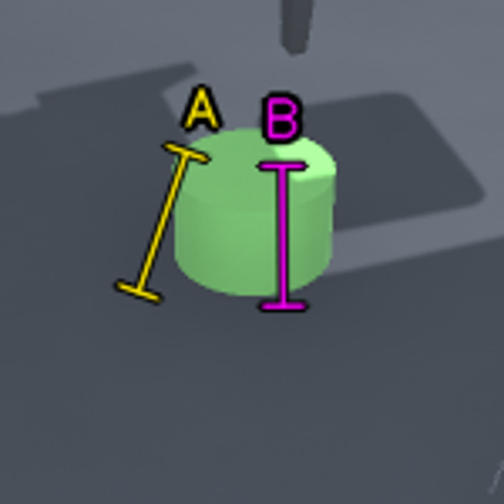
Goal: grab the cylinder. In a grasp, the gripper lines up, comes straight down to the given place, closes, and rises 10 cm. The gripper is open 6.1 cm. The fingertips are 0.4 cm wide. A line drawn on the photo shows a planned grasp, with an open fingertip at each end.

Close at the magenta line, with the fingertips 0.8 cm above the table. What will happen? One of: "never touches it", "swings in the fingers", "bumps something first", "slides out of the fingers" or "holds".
holds
